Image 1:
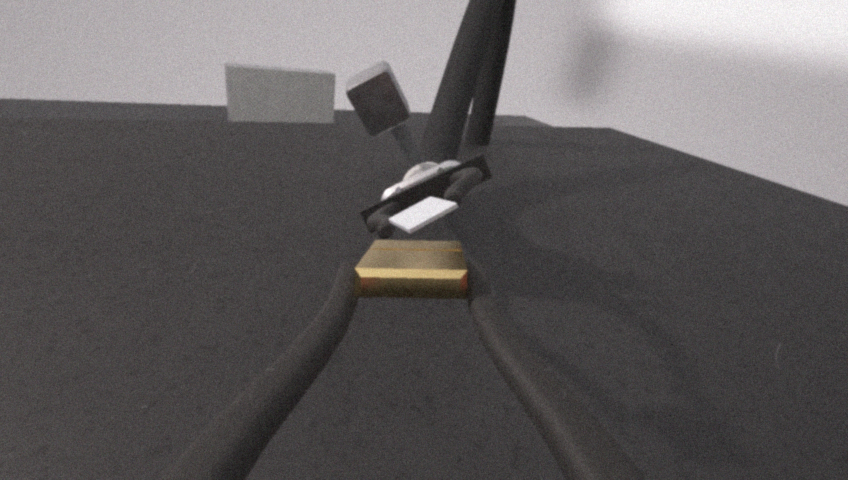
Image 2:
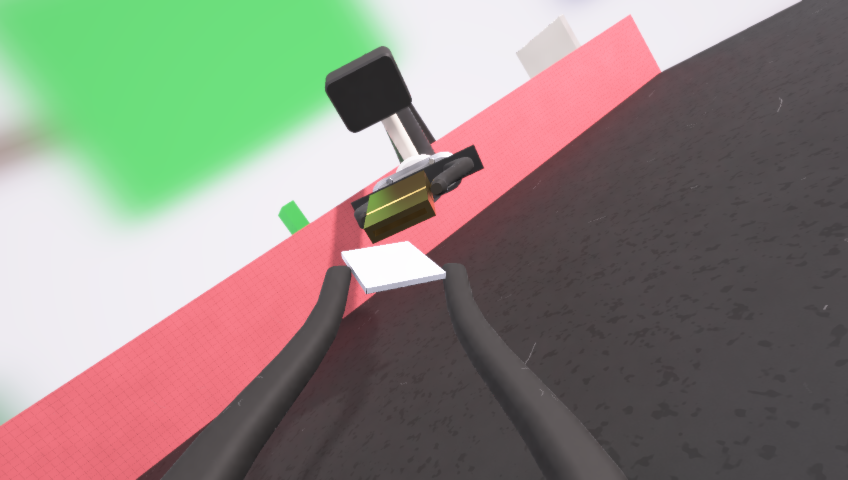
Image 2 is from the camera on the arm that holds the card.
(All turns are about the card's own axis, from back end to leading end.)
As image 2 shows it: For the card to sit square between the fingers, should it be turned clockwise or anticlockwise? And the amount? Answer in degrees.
clockwise, 2 deg
